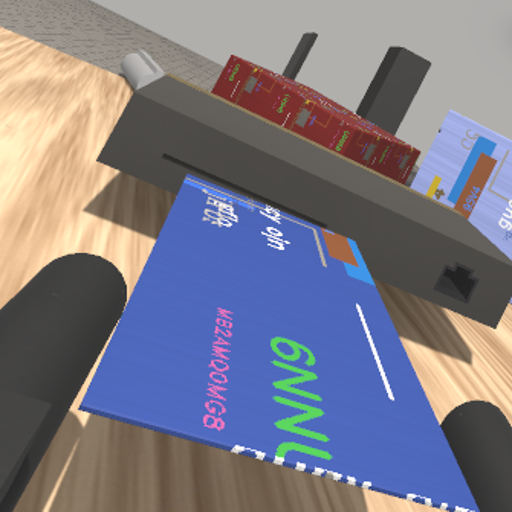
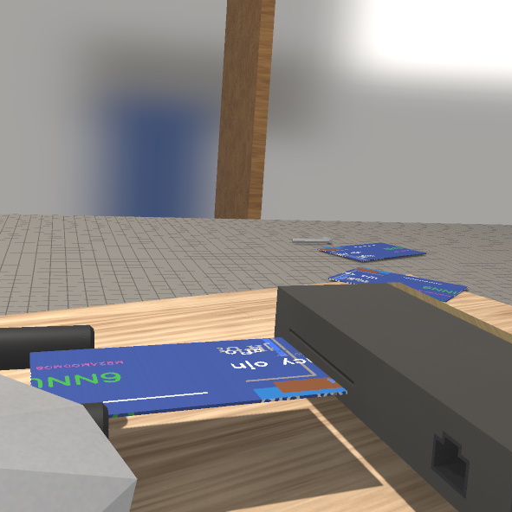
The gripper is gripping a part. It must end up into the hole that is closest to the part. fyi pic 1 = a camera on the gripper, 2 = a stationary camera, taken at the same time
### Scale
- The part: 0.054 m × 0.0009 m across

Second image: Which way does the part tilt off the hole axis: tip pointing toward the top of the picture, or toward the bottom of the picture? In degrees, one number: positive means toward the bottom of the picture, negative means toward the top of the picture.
-0.1
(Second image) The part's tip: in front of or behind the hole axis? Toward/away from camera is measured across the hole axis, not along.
In front
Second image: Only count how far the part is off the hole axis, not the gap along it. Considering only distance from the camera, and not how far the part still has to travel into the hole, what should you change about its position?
Move it farther from the camera
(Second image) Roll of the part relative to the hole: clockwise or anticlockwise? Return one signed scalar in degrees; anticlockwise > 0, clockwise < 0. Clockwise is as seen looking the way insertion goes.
1.5
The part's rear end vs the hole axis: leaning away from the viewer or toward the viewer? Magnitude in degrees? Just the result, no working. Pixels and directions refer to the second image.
0.2° toward
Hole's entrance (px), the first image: (247, 192)
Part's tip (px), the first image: (273, 209)
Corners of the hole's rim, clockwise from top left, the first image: (166, 154), (325, 224), (323, 228), (163, 159)
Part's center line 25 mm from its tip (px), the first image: (277, 247)
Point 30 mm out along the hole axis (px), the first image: (245, 233)
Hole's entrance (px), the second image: (318, 353)
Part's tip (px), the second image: (311, 362)
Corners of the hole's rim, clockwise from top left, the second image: (290, 328), (353, 380), (352, 385), (289, 332)
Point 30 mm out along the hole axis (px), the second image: (234, 359)
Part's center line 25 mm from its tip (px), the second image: (238, 368)
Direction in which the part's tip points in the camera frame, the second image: [0.92, 0.02, 0.39]
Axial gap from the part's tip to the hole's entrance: 6 mm
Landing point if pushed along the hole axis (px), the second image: (328, 361)
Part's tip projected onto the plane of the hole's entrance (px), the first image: (273, 202)
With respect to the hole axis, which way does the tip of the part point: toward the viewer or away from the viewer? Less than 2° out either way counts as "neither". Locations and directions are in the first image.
neither
